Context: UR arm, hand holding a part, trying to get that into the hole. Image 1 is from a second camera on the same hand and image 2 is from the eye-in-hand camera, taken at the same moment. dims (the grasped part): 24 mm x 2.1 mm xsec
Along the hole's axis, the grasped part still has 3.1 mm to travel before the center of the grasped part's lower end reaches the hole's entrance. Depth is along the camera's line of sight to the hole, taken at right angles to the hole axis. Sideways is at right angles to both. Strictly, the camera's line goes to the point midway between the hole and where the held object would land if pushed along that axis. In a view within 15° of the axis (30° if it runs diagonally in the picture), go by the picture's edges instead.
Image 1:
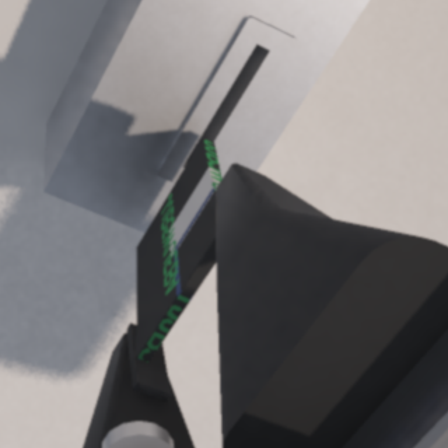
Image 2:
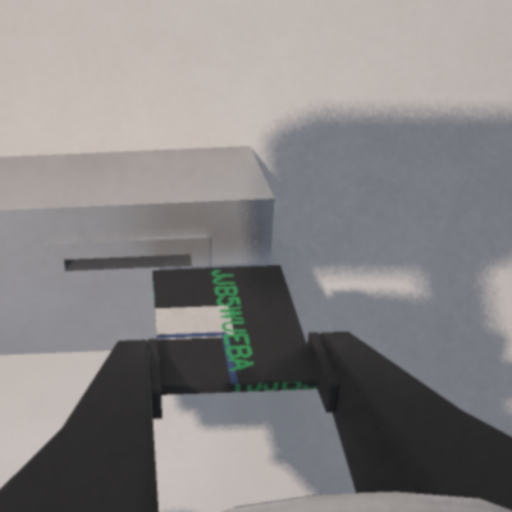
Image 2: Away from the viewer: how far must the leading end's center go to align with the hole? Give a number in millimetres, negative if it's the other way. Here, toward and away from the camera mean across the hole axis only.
-3

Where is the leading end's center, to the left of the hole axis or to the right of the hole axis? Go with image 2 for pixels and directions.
right

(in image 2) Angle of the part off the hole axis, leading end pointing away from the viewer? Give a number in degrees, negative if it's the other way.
-5

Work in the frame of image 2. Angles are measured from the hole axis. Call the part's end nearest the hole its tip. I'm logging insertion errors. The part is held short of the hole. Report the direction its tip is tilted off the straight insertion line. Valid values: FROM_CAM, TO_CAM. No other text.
TO_CAM
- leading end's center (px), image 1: (174, 195)
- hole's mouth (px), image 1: (224, 111)
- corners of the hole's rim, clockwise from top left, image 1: (256, 43), (270, 50), (195, 172), (182, 167)
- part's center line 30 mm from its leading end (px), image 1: (182, 292)
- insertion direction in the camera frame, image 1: [-0.01, -0.50, 0.86]
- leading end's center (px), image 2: (216, 271)
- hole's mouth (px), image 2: (128, 262)
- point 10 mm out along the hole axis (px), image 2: (128, 288)
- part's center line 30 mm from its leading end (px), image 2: (237, 379)
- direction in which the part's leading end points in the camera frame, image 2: [-0.01, -0.58, 0.81]
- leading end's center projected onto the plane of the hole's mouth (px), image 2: (214, 263)
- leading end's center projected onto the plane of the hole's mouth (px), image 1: (172, 187)

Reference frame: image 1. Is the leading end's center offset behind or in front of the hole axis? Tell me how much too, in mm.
behind, 11 mm
